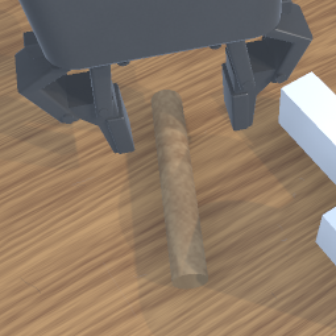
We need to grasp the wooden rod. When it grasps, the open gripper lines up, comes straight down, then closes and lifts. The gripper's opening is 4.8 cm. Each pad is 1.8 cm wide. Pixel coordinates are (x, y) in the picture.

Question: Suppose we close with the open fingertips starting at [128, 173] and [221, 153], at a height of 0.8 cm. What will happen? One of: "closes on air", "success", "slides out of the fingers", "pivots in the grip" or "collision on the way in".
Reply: success
